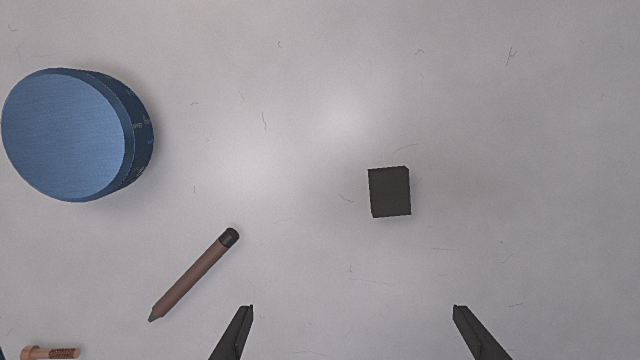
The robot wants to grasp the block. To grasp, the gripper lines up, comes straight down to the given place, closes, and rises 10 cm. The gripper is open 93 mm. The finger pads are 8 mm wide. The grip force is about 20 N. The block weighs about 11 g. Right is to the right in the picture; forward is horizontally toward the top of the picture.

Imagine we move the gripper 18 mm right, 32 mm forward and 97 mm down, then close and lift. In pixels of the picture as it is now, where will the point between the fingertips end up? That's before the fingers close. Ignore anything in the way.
(370, 193)

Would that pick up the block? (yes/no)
yes

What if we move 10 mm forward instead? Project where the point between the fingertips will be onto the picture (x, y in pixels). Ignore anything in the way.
(352, 291)

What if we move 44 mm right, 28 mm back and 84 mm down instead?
(406, 282)
